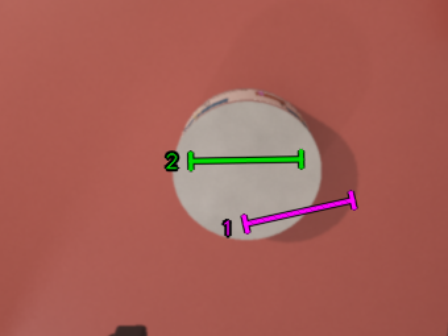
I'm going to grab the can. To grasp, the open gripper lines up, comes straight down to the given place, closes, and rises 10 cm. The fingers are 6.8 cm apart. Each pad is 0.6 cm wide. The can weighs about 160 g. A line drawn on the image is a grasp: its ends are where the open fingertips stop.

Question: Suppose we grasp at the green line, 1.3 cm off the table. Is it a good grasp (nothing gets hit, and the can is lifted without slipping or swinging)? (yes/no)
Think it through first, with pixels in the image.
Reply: Open fingertips: (190, 161) and (301, 159)
Way in: a finger hits the can at (307, 165).
Answer: no
